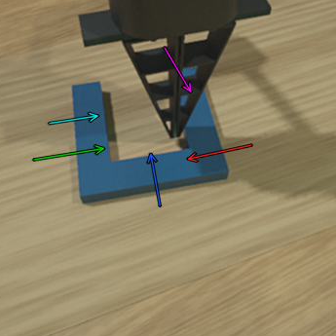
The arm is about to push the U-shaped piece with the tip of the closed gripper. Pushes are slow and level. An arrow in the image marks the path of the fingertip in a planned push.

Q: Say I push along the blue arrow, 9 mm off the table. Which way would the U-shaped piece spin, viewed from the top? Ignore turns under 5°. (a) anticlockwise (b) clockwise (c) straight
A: c
